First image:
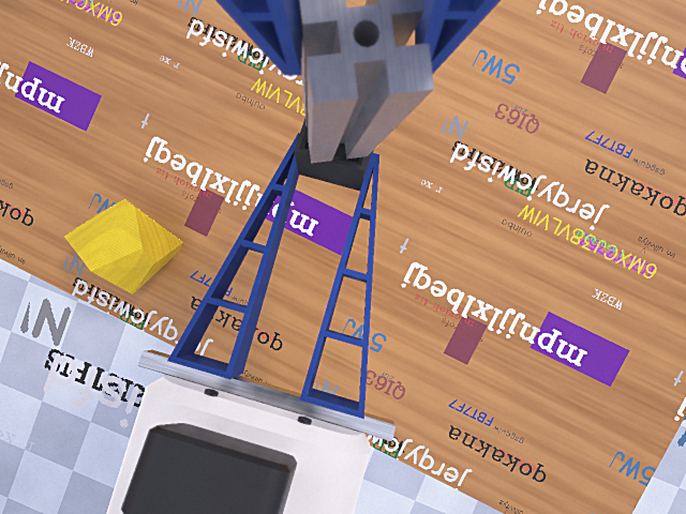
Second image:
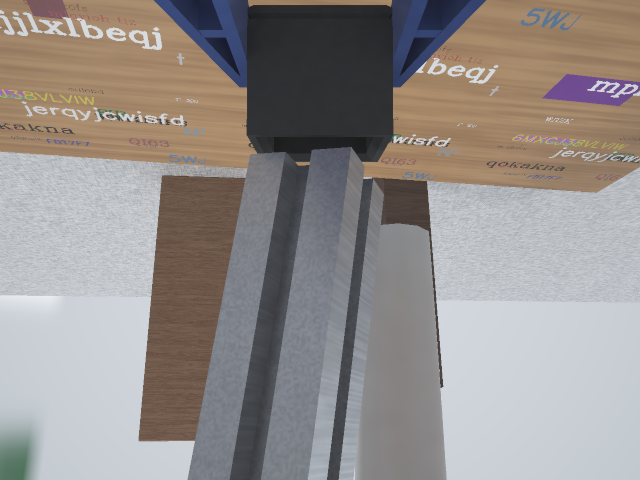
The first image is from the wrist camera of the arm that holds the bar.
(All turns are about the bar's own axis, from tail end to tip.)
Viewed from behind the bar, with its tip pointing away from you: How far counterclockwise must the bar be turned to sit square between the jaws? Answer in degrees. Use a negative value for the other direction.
-7
